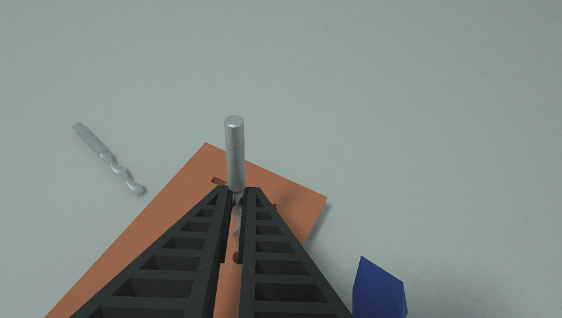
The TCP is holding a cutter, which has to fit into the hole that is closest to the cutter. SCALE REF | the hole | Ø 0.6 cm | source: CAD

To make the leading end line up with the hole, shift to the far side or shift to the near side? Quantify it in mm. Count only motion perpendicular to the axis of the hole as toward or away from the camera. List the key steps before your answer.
Leading end at [239, 246], hole at [240, 257]
Gap along the axis ≈ 10.4 mm
Pushed straight in, it lands at [239, 259]
Its miss has a component of 2.2 px to the near side
Scale that way ≈ 2.4 px/mm
Offset = 2.2 / 2.4 = 0.9 mm
Final answer: far side, 0.9 mm
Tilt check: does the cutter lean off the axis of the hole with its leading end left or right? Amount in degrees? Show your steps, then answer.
Leading end at [239, 246]
50 mm back along its center line: [234, 140]
If it were straight, that would be at [242, 153]
The difference has a component of 8.7 px left
At about 3.72 px/mm, that's 8.7 / 3.72 = 2.3 mm
Its rear end leans asin(2.3 / 50) = 3° that way, so its leading end points right
Final answer: right, 3°
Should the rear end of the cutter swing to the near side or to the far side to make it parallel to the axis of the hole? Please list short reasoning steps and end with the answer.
Leading end at [239, 246]
50 mm back along its center line: [234, 140]
If it were straight, that would be at [242, 153]
The difference has a component of 13.2 px to the far side
At about 2.7 px/mm, that's 13.2 / 2.7 = 4.9 mm
Its rear end leans asin(4.9 / 50) = 6° that way, so its leading end points to the near side
Final answer: near side
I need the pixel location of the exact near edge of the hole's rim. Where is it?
[239, 264]
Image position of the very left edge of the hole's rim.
[232, 257]
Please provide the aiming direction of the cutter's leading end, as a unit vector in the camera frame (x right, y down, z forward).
[-0.05, 0.73, 0.69]
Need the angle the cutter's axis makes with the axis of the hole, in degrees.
6°
